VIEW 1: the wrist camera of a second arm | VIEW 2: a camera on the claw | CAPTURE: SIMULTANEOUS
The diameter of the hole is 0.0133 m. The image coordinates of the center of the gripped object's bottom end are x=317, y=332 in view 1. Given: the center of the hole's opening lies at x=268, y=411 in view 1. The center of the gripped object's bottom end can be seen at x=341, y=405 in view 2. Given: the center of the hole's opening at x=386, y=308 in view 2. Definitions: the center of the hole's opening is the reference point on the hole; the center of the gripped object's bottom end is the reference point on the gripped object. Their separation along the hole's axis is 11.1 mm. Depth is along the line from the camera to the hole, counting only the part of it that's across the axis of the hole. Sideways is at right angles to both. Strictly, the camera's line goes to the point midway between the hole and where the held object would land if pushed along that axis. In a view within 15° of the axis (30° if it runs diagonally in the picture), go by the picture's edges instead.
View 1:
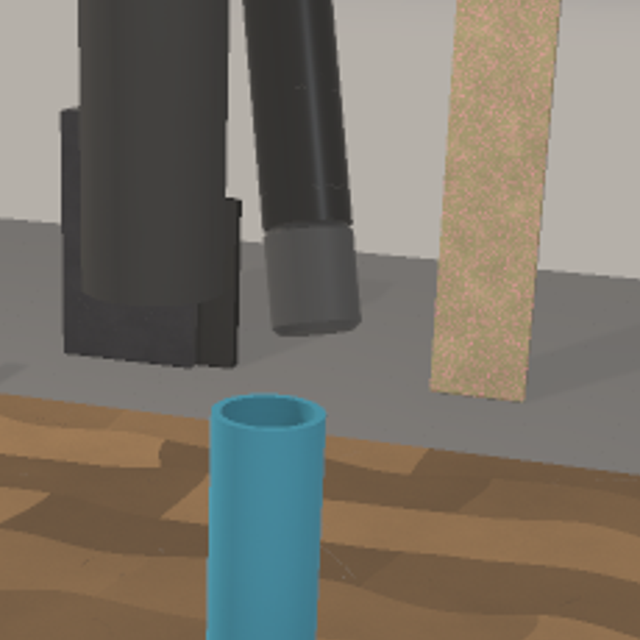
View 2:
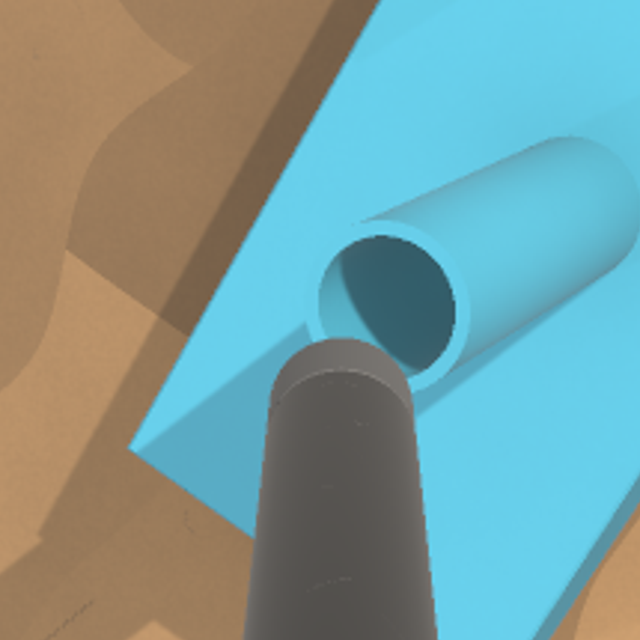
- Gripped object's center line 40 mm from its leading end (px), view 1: x=291, y=46
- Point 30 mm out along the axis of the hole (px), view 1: x=275, y=196
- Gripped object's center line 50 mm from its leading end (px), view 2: x=340, y=563
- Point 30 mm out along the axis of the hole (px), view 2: x=258, y=376
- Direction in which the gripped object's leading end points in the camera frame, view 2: [-0.01, -0.24, 0.97]
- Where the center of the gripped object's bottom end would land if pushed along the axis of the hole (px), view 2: x=384, y=379
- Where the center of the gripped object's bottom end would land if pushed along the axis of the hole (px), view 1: x=313, y=408
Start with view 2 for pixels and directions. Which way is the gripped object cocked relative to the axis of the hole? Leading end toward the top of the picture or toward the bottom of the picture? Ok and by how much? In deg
Up, 11 degrees
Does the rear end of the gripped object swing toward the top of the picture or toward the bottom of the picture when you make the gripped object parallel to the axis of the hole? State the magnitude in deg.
Up, 11 degrees
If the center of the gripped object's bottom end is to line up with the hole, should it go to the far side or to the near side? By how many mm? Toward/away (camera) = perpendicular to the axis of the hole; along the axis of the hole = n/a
Near side, 3.6 mm
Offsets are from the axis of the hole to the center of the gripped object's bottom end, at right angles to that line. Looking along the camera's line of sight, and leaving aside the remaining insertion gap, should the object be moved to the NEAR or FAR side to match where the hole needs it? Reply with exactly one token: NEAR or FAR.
NEAR
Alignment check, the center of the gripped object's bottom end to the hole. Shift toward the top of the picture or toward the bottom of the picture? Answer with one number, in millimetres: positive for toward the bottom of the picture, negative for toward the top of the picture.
-5.5
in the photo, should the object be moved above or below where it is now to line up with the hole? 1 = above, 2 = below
1
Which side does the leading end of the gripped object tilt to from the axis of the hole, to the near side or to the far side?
Far side
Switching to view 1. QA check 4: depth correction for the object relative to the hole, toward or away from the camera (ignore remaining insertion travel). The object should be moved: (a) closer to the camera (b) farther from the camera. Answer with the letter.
a
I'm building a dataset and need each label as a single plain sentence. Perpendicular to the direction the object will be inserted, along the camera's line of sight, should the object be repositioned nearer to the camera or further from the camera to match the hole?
It should be repositioned nearer to the camera.
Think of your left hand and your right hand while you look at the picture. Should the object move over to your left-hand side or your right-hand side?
It should move over to the left-hand side.
